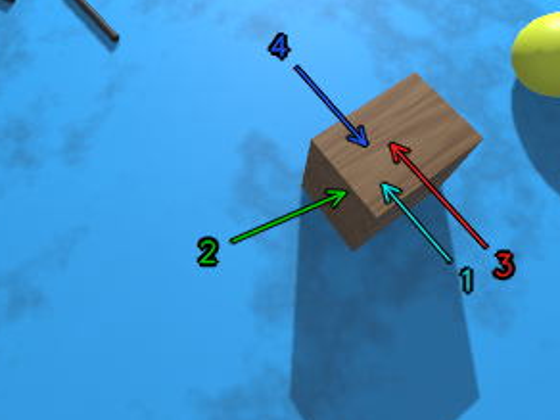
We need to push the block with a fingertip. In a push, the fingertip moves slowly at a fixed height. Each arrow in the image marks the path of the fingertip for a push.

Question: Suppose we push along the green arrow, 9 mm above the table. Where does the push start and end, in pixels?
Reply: From (232, 241) to (344, 192)

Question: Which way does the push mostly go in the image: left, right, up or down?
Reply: right

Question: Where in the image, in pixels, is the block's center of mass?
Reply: (383, 164)

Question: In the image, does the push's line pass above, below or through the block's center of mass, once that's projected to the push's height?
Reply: Through it

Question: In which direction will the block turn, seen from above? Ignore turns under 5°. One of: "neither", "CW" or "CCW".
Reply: neither
